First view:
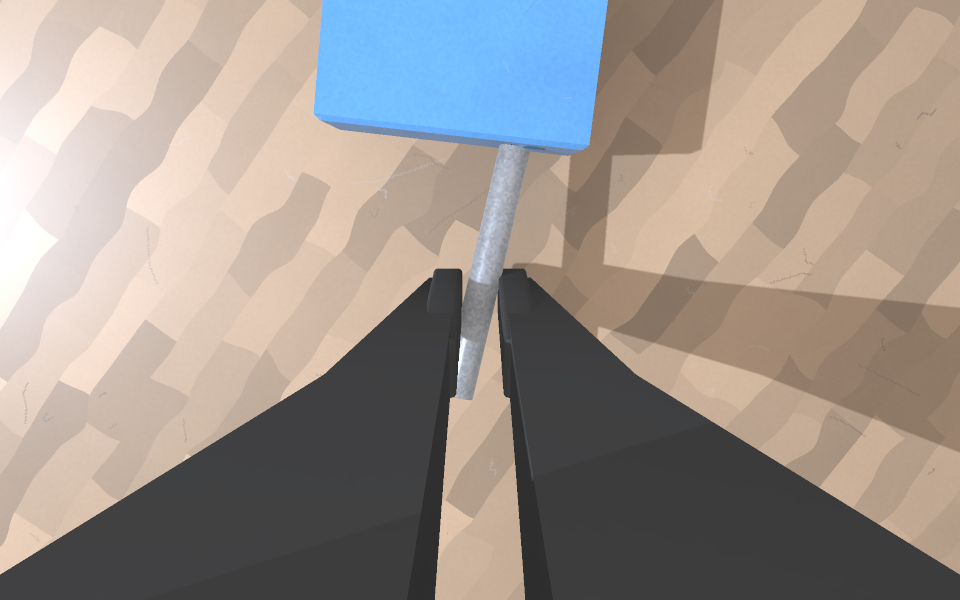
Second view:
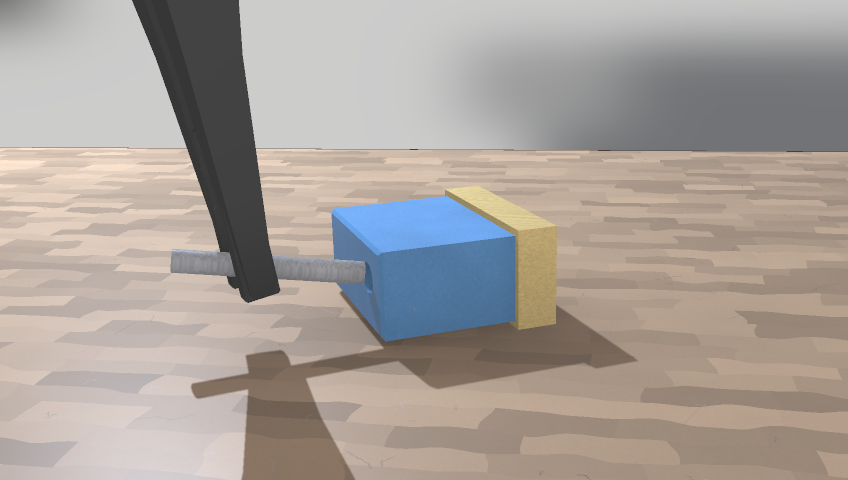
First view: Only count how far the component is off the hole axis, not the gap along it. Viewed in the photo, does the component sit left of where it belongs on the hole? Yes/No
Yes
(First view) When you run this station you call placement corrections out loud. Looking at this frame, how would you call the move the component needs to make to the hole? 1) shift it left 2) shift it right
2
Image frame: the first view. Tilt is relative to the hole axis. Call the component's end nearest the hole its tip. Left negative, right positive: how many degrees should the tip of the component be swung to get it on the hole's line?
-6.4°
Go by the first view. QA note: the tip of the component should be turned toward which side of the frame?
Left
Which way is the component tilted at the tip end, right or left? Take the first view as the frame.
Right
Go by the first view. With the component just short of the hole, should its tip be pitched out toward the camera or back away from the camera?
Out toward the camera
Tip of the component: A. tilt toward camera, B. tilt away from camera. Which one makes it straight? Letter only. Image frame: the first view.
A
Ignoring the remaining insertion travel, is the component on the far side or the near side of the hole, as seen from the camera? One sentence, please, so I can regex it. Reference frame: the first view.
It is on the near side.
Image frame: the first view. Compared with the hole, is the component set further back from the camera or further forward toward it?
Further forward
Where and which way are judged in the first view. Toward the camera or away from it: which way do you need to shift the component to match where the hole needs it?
Away
